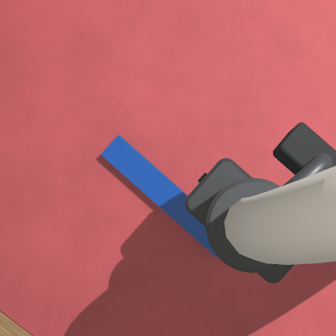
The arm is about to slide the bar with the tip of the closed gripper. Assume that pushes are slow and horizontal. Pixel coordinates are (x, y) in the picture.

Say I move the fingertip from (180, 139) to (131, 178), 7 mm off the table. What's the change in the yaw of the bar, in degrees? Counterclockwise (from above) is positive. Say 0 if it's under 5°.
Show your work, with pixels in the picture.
In the picture, it goes mostly left.
The center of mass is at (167, 195).
The push's line passes above the center of mass.
Pushing left, above the center of mass, turns it counterclockwise.
Answer: 24
